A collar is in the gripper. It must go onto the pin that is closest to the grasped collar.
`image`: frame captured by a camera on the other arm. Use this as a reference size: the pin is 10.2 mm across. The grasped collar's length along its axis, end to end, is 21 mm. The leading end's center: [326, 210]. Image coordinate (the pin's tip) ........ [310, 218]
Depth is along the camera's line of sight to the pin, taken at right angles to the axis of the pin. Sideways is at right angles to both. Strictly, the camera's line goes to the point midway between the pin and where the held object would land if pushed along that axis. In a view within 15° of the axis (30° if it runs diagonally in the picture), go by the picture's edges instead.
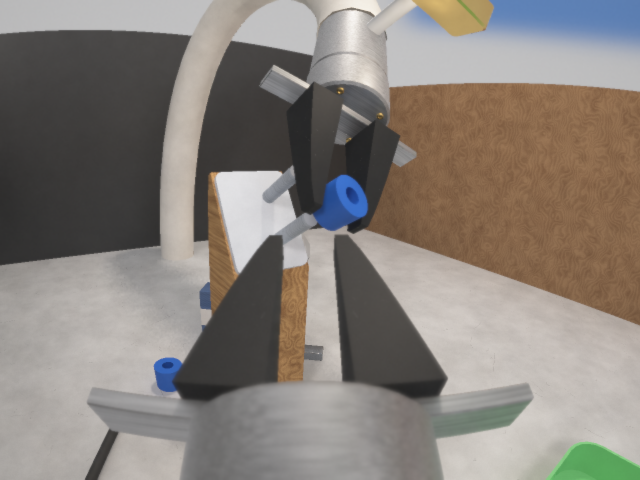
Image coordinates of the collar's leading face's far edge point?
[336, 203]

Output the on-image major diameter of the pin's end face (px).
16 px

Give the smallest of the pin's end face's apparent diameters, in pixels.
12 px

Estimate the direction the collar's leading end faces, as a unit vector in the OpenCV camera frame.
[-0.68, 0.35, 0.65]

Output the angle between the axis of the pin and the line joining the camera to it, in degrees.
41 deg

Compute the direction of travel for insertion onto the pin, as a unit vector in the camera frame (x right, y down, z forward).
[-0.56, 0.31, 0.77]

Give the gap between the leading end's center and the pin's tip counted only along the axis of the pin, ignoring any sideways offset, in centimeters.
1.67 cm

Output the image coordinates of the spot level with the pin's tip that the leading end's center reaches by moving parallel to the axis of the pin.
[310, 220]

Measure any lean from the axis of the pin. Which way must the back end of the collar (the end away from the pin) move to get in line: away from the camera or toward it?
Toward it

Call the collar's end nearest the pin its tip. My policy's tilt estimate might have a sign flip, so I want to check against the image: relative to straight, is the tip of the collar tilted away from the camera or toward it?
The tip is tilted toward the camera.
